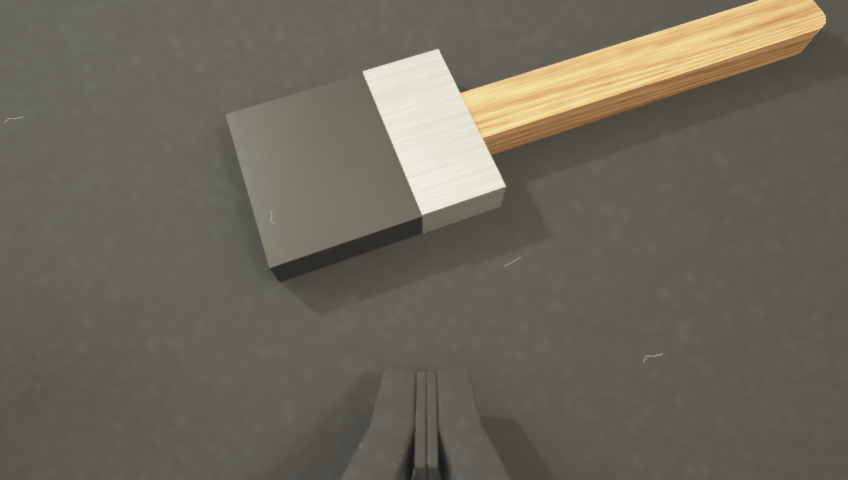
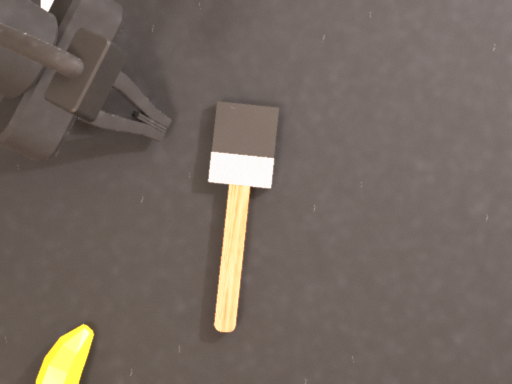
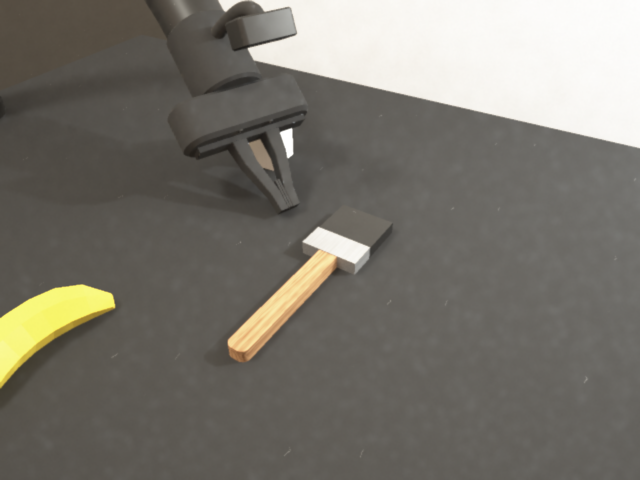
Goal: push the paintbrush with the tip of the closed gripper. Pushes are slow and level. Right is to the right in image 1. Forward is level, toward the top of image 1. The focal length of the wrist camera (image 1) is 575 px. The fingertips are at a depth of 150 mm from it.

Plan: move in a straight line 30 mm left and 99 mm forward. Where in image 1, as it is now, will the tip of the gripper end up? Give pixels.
[334, 85]

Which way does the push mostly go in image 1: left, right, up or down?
up

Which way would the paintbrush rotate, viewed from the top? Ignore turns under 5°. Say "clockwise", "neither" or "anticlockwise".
clockwise

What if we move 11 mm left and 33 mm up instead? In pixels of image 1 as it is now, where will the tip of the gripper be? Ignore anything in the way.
[375, 364]
